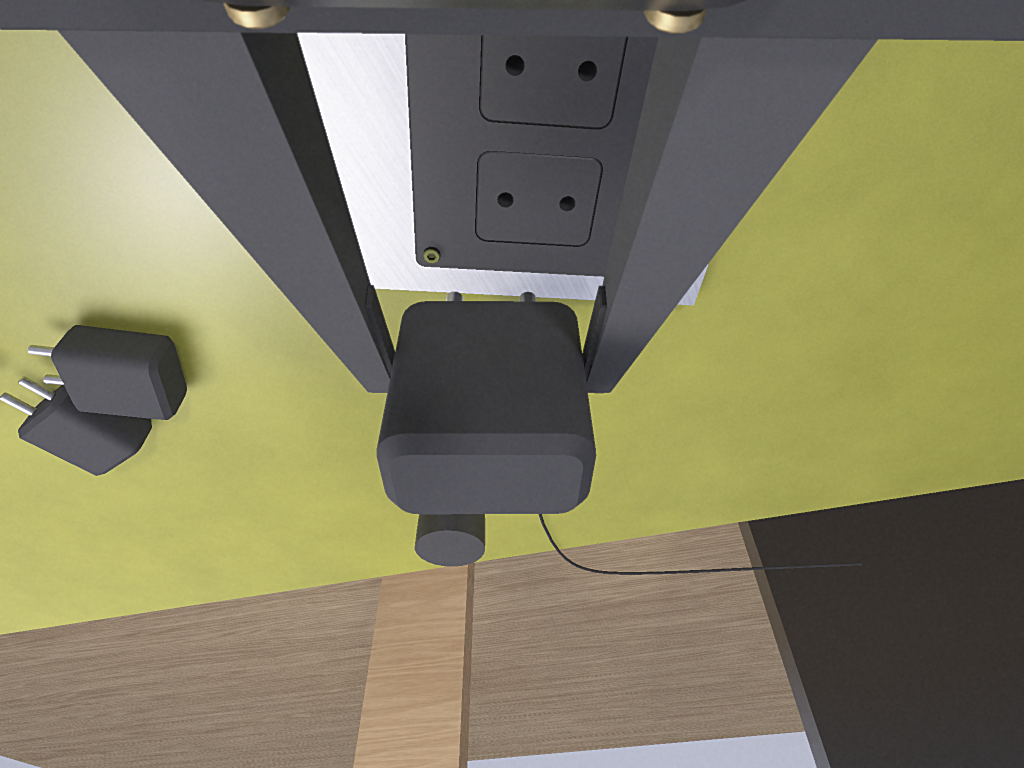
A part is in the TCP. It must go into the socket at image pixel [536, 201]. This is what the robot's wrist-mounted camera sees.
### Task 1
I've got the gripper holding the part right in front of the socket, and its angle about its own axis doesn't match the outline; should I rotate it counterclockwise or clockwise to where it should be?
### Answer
Rotate it 3° clockwise.

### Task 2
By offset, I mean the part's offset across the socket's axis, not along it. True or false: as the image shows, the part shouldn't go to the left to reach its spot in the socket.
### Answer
True

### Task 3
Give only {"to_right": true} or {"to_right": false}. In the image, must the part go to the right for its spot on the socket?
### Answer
{"to_right": true}

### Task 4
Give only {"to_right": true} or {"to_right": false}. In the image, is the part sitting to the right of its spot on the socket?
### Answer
{"to_right": false}

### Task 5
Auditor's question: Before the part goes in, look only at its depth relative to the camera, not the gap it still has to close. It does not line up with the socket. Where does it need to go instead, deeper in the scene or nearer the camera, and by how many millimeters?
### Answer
Nearer the camera, 4.6 mm

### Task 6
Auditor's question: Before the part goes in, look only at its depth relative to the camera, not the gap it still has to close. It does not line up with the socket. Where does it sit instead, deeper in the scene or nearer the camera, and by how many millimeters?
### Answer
Deeper in the scene, 4.6 mm

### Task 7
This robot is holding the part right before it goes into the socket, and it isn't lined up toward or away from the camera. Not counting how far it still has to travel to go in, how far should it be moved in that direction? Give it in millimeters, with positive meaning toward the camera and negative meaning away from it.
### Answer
+4.6 mm
